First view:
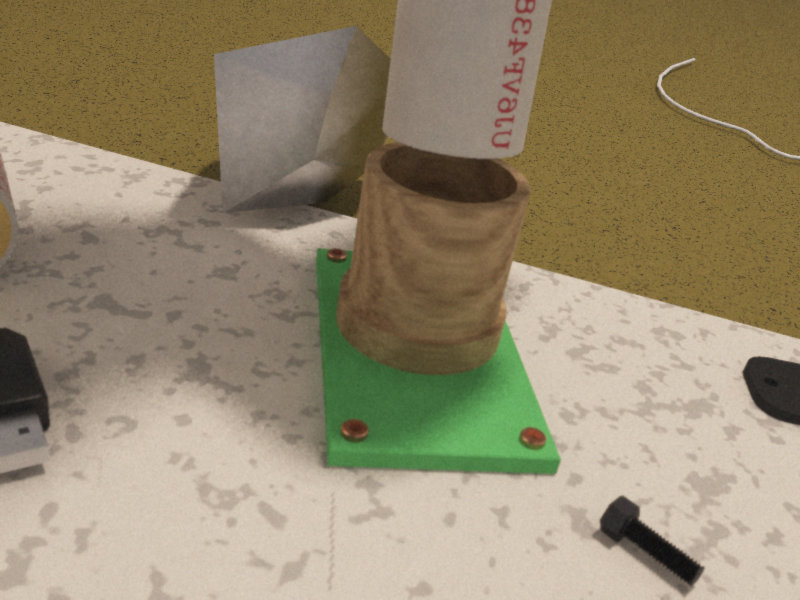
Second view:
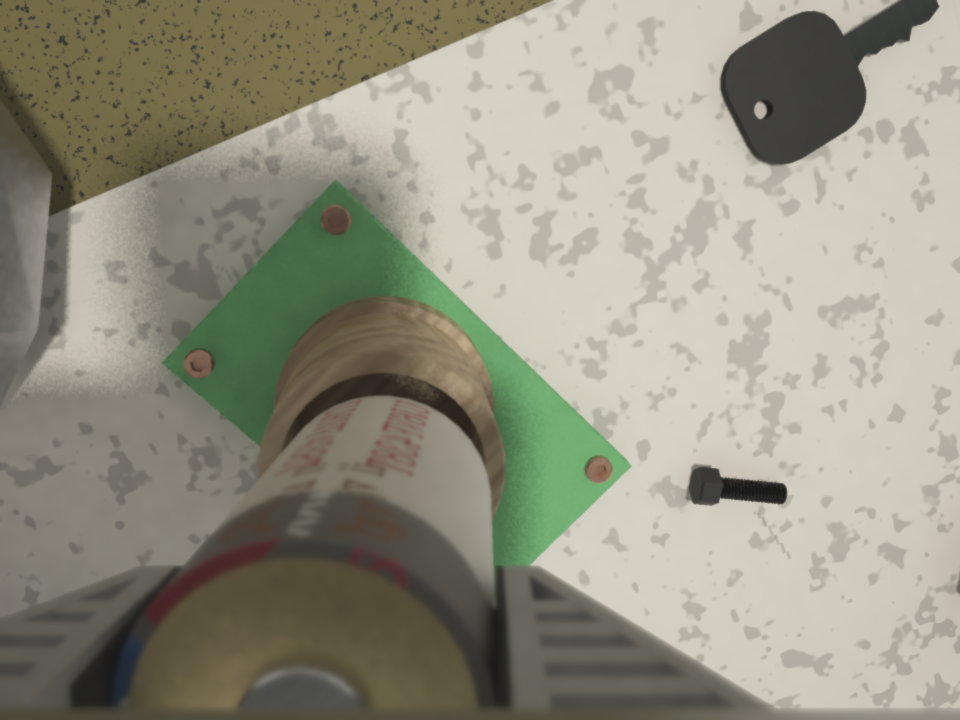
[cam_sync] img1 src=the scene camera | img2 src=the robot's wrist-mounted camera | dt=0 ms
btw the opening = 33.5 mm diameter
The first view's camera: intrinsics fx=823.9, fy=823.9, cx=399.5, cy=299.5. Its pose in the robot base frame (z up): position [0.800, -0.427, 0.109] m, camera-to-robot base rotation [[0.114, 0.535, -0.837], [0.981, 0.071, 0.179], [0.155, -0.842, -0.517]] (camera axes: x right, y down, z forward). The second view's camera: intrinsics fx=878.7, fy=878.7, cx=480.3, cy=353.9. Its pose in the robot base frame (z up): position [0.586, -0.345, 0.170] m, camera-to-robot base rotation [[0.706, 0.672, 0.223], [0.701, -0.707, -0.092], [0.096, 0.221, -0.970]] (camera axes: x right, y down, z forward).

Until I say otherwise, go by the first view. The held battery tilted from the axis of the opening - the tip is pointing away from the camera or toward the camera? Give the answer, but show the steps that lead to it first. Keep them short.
Tip at (452, 139)
20 mm back along its center line: (466, 51)
If it were straight, that would be at (469, 53)
The difference has a component of 2.6 px away from the camera
At about 1.13 px/mm, that's 2.6 / 1.13 = 2.3 mm
Its tail end leans asin(2.3 / 20) = 7° that way, so its tip points toward the camera
Answer: toward
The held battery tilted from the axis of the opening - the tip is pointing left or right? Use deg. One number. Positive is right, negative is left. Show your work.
Tip at (452, 139)
20 mm back along its center line: (466, 51)
If it were straight, that would be at (469, 53)
The difference has a component of 3.8 px left
At about 4.51 px/mm, that's 3.8 / 4.51 = 0.8 mm
Its tail end leans asin(0.8 / 20) = 2° that way, so its tip points right
Answer: 2
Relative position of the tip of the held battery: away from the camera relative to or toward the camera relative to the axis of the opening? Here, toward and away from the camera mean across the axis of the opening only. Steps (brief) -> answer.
The first view: tip at (452, 139), opening at (448, 172)
The second view: tip at (383, 501), opening at (383, 472)
Let g be the gap along the axis, d the offset away from the first view's camera, and s the offset to the right in the first view
s ≈ -0.7 mm
In the first view it looks 7.6 mm out along the axis: 0.93 g + 0.37 d = 7.6
In the second view it looks 4.3 mm out along the axis: 0.35 g - 0.77 d - 0.53 s = 4.3
Solving: g = 8.6 mm, d = -1.2 mm
Answer: toward
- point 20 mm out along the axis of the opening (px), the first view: (465, 91)
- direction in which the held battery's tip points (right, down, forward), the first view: [-0.13, 0.90, 0.41]
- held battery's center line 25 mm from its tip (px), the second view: (361, 563)
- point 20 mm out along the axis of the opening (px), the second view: (381, 522)
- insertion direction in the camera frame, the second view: [-0.10, -0.22, 0.97]
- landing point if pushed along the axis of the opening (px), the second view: (383, 480)
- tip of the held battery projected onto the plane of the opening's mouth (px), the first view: (445, 173)
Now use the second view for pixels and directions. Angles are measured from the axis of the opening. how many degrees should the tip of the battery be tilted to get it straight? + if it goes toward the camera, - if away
+4°
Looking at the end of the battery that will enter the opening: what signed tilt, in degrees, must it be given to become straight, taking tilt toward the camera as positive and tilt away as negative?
4°
